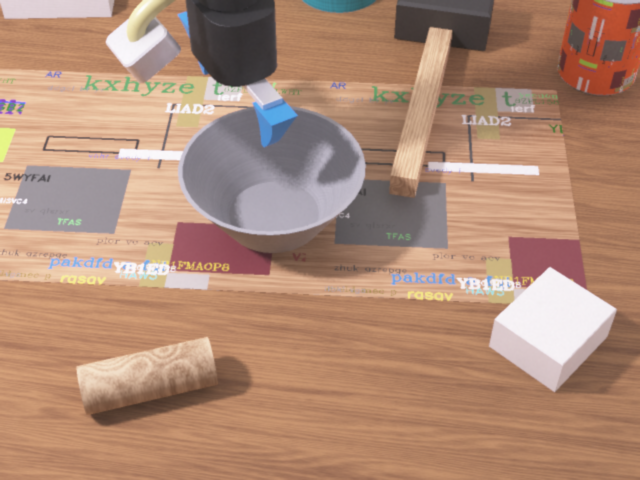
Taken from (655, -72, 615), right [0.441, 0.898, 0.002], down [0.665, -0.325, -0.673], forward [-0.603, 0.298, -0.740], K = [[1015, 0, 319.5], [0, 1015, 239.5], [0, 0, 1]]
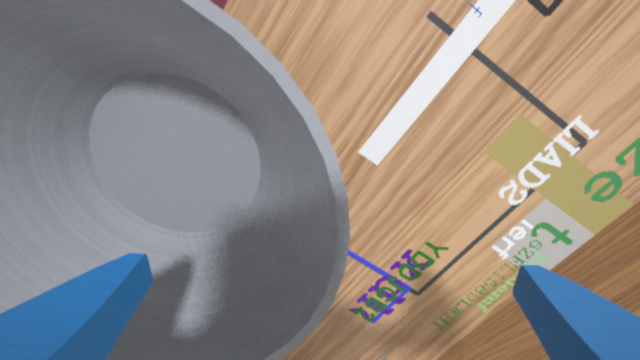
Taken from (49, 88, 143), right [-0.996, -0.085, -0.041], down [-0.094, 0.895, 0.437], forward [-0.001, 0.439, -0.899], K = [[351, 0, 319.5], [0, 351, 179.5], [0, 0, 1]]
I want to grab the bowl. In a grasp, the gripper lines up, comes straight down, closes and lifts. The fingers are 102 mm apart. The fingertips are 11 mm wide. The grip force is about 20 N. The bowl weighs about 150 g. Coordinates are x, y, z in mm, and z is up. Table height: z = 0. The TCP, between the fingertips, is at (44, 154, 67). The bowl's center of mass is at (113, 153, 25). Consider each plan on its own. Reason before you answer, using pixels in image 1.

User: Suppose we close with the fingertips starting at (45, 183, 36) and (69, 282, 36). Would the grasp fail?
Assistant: Open fingertips: (271, 124) and (386, 108)
Their height above the table: 36 mm
Way in: a finger hits the bowl at (271, 108).
Answer: Yes.

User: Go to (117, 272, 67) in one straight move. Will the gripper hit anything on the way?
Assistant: Path of the gripper's tip: (237, 106) to (405, 117)
Height above the table: 67 mm to 67 mm
Nothing is in the way.
Answer: No.

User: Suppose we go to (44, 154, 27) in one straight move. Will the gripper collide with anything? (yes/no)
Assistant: Path of the gripper's tip: (237, 106) to (240, 142)
Height above the table: 67 mm to 27 mm
Nothing is in the way.
Answer: no

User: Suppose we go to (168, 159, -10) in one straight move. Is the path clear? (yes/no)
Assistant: Path of the gripper's tip: (237, 106) to (308, 266)
Height above the table: 67 mm to -10 mm
After 54 mm, a finger hits the bowl at (228, 113).
Answer: no

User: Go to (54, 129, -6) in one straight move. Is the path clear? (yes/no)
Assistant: Path of the gripper's tip: (237, 106) to (220, 185)
Height above the table: 67 mm to -6 mm
After 59 mm, the body of the gripper hits the bowl at (209, 127).
Answer: no
